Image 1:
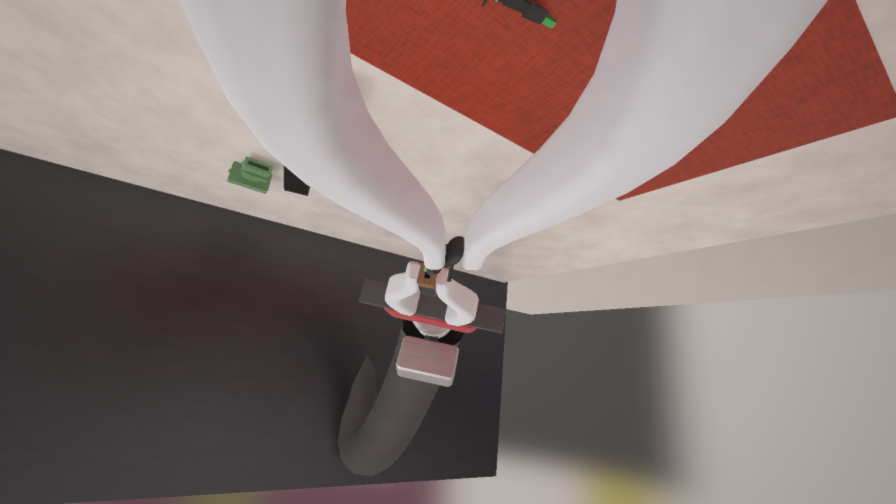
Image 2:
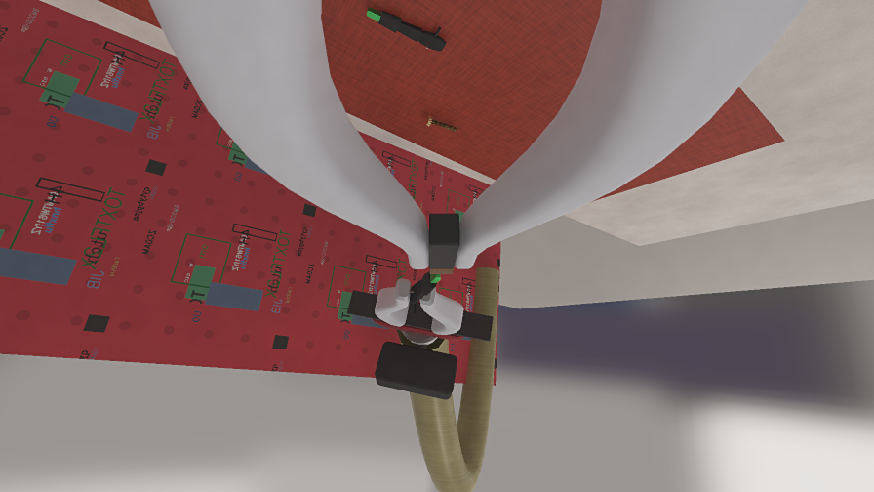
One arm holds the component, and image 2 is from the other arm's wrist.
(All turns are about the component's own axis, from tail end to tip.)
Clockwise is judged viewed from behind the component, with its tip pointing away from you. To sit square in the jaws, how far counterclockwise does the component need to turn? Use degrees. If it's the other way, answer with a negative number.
9

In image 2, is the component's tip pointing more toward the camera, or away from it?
toward
